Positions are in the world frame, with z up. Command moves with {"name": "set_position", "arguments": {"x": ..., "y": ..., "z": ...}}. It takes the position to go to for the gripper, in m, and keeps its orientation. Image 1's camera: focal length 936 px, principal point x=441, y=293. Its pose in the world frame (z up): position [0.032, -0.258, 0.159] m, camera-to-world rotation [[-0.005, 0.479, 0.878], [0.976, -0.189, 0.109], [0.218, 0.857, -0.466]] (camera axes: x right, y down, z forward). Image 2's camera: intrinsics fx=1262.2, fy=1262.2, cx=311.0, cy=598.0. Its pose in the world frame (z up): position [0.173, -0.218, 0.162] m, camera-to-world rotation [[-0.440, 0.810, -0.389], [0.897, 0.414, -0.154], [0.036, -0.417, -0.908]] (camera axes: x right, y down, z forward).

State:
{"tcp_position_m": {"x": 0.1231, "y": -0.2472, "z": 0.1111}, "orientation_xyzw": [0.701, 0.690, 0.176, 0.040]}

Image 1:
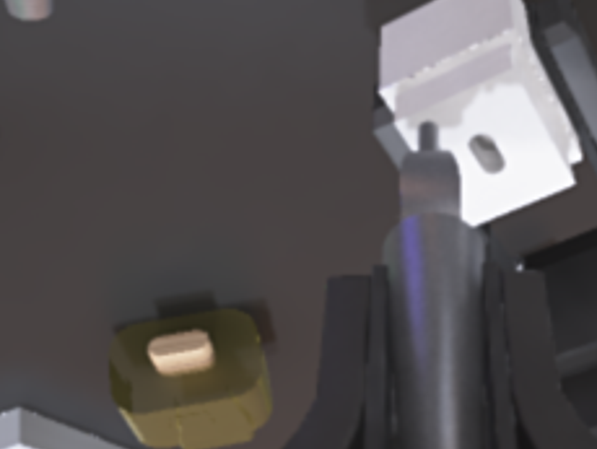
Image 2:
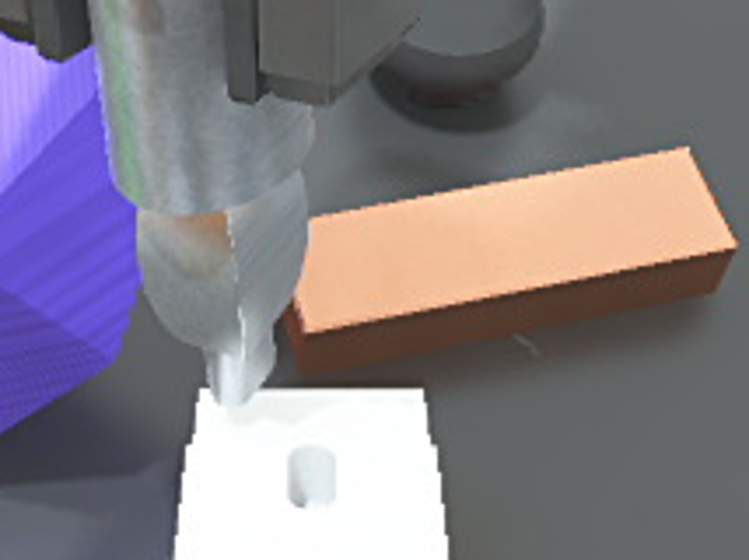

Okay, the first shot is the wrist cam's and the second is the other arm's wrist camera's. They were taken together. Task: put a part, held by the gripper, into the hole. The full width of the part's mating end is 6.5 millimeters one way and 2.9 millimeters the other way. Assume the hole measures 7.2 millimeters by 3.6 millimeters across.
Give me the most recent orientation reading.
[0.701, 0.690, 0.176, 0.040]
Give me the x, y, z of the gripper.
{"x": 0.1231, "y": -0.2472, "z": 0.1111}
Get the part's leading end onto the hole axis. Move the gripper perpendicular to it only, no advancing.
{"name": "set_position", "arguments": {"x": 0.1274, "y": -0.2398, "z": 0.1139}}
